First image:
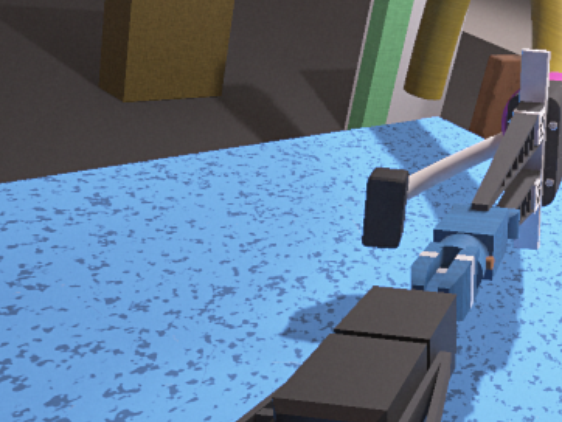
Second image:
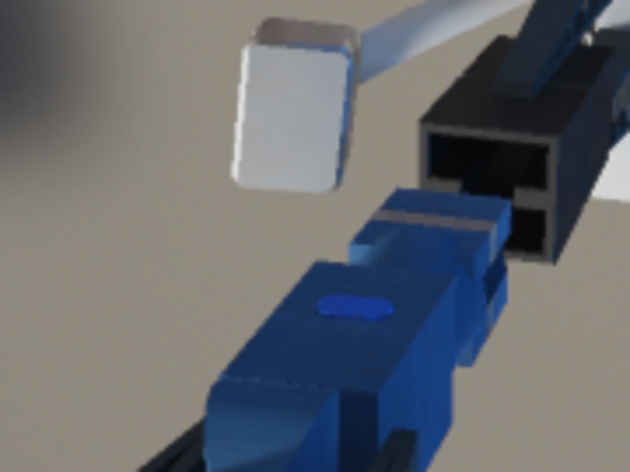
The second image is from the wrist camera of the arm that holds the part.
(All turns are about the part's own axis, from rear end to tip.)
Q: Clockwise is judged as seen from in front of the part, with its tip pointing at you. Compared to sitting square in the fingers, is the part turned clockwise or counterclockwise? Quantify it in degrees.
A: 0.0°

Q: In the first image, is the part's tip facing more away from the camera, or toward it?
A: Toward
